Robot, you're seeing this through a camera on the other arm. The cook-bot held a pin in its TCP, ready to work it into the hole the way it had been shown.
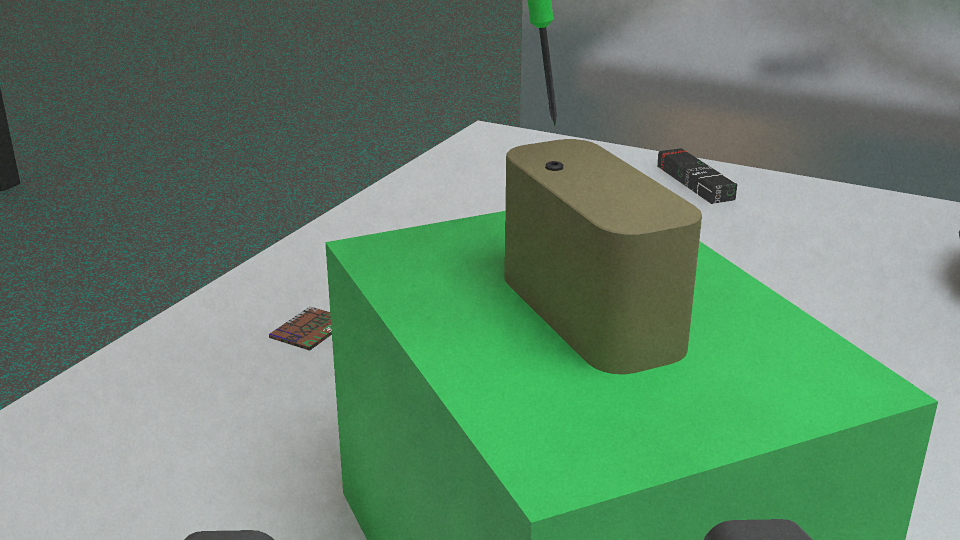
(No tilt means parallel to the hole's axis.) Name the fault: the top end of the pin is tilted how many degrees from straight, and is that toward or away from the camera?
4 degrees away from the camera
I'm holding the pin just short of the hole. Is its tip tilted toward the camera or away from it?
Toward the camera.
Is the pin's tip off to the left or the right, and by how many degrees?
The right, 9°
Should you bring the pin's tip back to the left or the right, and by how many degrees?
The left, 9°
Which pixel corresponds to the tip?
(554, 125)
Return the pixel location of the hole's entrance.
(554, 163)
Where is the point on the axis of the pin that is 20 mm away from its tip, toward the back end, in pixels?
(545, 53)
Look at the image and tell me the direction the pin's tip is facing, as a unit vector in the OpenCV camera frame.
[0.15, 0.92, 0.37]
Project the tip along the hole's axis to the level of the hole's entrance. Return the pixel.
(553, 164)
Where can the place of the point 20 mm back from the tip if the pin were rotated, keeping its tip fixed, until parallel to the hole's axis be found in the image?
(557, 54)
